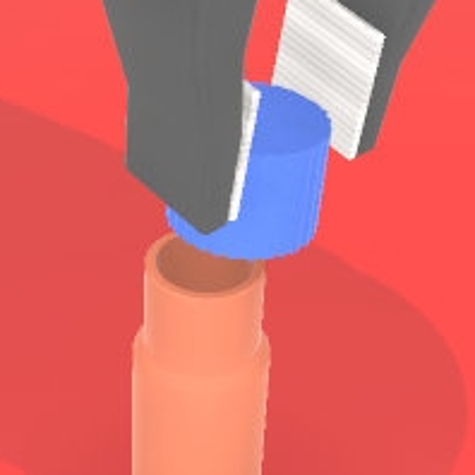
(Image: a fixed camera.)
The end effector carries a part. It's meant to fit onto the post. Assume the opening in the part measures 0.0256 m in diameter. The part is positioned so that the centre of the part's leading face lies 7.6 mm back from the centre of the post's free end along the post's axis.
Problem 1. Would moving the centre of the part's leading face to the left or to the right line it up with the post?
left
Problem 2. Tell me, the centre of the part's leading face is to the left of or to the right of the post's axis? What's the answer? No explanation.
right
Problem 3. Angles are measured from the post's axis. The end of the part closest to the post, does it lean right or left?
It leans left.
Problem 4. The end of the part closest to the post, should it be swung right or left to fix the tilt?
It should be swung right.
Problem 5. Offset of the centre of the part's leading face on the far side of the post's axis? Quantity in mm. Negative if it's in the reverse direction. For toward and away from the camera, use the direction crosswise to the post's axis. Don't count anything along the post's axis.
4.9
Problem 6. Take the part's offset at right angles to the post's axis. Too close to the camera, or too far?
Too far.
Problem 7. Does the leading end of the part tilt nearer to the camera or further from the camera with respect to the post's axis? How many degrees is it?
5° nearer
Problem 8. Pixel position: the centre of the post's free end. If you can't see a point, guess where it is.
(205, 261)
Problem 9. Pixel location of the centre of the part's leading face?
(241, 218)
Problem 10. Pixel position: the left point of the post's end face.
(147, 258)
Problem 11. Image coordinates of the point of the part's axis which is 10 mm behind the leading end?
(246, 174)
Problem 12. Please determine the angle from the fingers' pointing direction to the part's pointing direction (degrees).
11
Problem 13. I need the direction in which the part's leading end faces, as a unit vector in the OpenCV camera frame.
[-0.12, 0.85, 0.51]
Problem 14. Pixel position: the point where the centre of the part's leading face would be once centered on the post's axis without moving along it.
(206, 231)
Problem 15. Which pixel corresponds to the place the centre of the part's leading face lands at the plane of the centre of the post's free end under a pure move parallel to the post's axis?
(239, 248)
